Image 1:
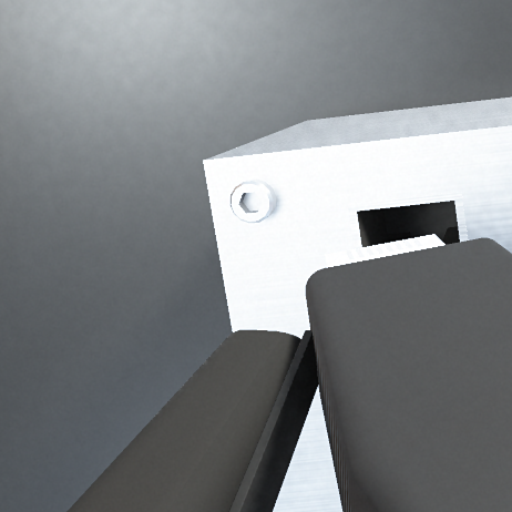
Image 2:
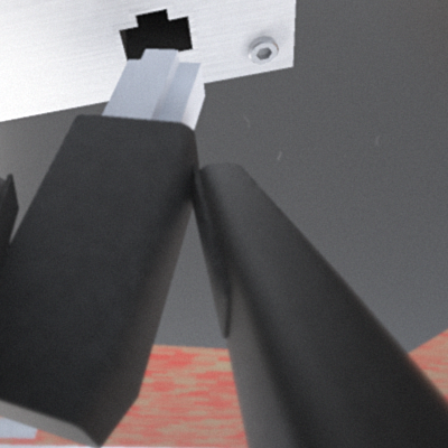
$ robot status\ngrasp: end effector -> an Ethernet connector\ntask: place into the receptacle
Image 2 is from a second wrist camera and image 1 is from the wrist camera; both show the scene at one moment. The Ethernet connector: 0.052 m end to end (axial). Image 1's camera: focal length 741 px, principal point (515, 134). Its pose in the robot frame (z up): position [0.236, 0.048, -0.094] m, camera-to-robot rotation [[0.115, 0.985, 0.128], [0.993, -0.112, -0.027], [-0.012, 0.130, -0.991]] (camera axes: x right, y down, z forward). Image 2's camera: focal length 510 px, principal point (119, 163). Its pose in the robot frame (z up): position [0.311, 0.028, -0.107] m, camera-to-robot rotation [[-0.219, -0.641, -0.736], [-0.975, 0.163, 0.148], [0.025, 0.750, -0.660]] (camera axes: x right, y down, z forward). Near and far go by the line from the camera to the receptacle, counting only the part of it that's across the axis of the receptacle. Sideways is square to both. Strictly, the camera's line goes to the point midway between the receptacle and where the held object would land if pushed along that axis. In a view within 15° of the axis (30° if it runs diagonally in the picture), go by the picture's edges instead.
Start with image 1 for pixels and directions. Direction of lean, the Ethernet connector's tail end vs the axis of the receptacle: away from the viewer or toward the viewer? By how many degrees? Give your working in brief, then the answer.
Tip at (384, 273)
30 mm back along its center line: (456, 391)
If it were straight, that would be at (299, 417)
The difference has a component of 85.0 px toward the viewer
At about 14.05 px/mm, that's 85.0 / 14.05 = 6.0 mm
Its tail end leans asin(6.0 / 30) = 12° that way, so its tip points away from the viewer
Answer: 12° toward

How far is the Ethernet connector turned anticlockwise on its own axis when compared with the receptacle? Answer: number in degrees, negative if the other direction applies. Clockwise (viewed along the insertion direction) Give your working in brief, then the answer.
Across its tip, its midline runs from (328, 284) to (437, 263)
Matched to the receptacle, that would run from (328, 285) to (437, 262)
So it's rolled about 1° clockwise
Answer: -1

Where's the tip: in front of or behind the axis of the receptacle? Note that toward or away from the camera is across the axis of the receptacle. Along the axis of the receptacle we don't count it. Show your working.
Image 1: tip at (384, 273), receptacle at (409, 233)
Image 2: tip at (167, 76), receptacle at (156, 39)
Let g be the gap along the axis, d the offset away from image 1's camera, and s the offset to the right in image 1
s ≈ -0.2 mm
In image 1 it looks 4.9 mm out along the axis: 0.3 g + 0.95 d = 4.9
In image 2 it looks 5.9 mm out along the axis: 0.58 g - 0.68 d - 0.45 s = 5.9
Solving: g = 11.7 mm, d = 1.5 mm
Answer: Behind

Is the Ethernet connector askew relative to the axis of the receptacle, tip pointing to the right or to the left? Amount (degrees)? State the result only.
16° left
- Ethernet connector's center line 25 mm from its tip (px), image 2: (116, 203)
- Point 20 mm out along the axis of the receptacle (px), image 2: (166, 118)
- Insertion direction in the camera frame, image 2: [-0.02, -0.75, 0.66]
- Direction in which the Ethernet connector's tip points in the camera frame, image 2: [0.31, -0.76, 0.57]
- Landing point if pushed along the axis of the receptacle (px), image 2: (161, 33)
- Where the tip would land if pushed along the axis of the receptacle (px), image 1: (402, 243)

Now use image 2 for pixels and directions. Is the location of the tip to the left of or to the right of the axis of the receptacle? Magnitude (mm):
0.9 mm right

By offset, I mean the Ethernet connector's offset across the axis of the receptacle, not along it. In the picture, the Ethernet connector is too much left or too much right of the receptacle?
Too much right

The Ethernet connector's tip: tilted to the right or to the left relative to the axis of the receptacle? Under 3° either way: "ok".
Right

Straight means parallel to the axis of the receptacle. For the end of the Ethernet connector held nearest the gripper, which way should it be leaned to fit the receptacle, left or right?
right
